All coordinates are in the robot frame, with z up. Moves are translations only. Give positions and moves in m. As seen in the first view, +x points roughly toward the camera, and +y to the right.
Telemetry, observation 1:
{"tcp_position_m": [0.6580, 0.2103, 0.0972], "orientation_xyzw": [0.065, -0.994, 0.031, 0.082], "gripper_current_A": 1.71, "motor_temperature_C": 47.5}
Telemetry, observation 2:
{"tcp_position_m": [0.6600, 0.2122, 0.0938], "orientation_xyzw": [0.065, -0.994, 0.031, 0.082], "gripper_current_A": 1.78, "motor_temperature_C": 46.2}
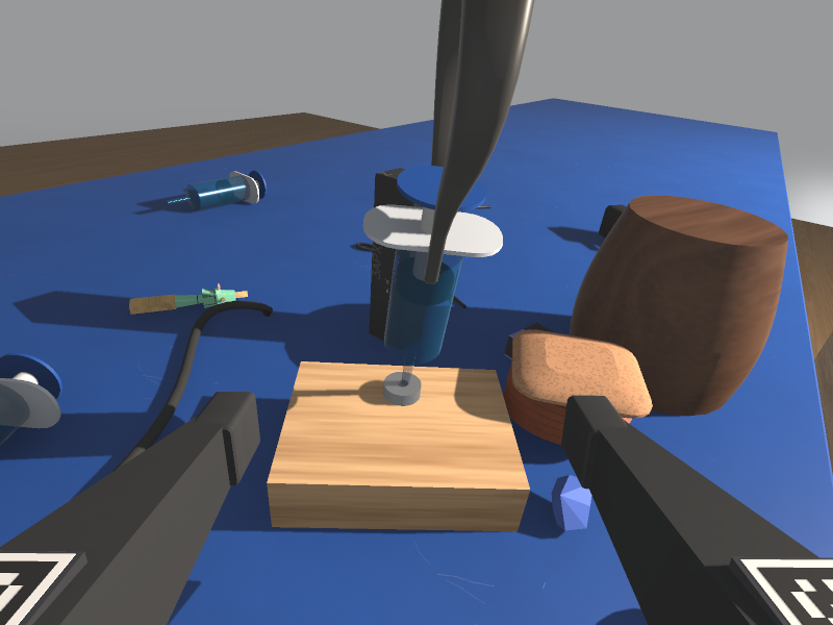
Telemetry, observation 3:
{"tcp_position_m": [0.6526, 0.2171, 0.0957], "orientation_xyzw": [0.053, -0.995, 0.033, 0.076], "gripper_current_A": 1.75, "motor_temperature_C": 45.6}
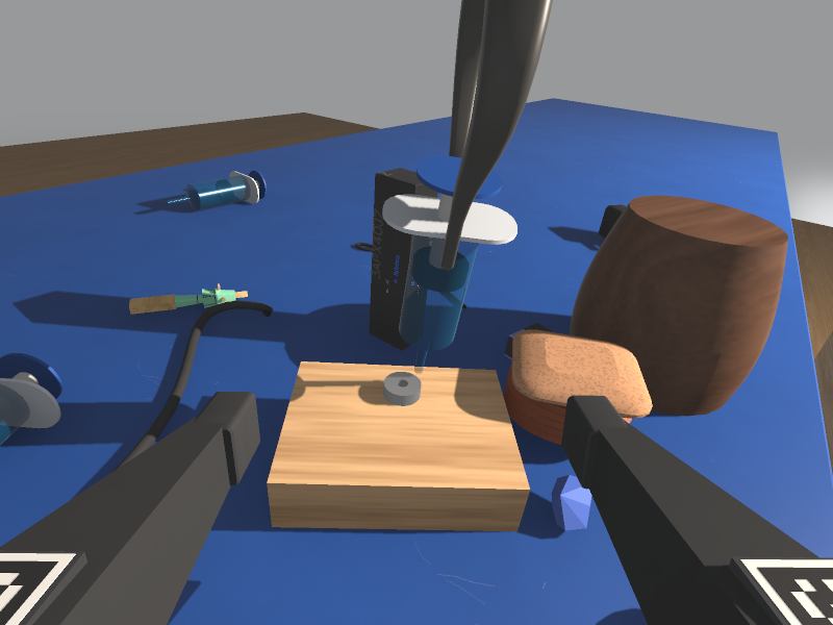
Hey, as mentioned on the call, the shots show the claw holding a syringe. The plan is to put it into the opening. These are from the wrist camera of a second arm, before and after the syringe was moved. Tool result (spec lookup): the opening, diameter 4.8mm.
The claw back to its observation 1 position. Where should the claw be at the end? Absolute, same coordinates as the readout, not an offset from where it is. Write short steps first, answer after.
Now at [0.6526, 0.2171, 0.0957]
Move by [0.0054, -0.0068, 0.0015]
x: 0.6526 + 0.0054 = 0.6580
y: 0.2171 - 0.0068 = 0.2103
z: 0.0957 + 0.0015 = 0.0972
Answer: [0.6580, 0.2103, 0.0972]

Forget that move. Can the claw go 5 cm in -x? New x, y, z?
[0.6026, 0.2171, 0.0957]
